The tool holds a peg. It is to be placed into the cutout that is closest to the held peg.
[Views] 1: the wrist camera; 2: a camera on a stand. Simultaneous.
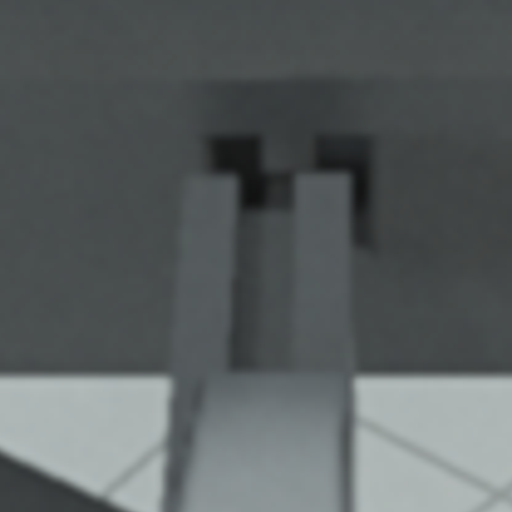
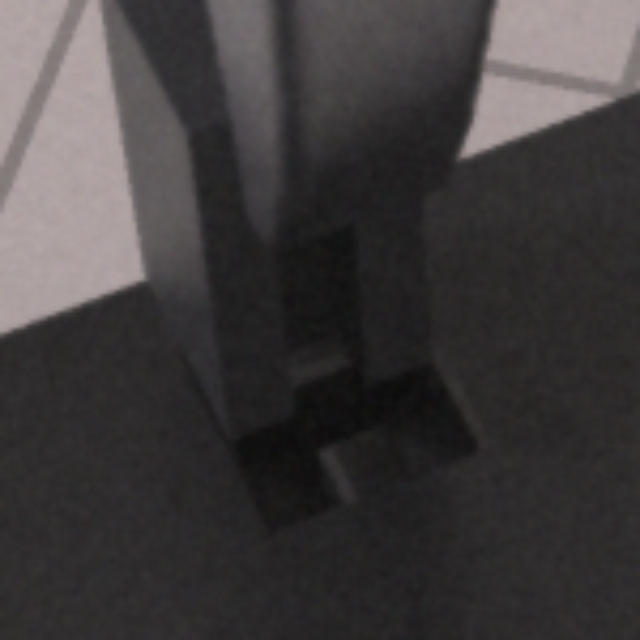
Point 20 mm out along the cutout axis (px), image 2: (307, 217)
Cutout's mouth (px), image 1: (290, 198)

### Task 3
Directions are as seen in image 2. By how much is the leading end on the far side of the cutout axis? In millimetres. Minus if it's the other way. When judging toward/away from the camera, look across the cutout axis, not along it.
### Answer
2.3
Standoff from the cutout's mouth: 6.8 mm
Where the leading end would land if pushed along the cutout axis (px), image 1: (273, 176)
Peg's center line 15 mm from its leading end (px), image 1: (267, 368)
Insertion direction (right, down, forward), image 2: [-0.01, 0.52, 0.85]
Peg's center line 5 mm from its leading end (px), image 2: (282, 273)
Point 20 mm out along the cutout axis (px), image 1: (284, 368)
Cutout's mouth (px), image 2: (335, 400)

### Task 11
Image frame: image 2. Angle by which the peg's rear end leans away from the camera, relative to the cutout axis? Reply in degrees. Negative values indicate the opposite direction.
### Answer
-3
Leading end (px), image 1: (270, 230)
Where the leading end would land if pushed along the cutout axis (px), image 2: (297, 377)
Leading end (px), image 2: (287, 316)
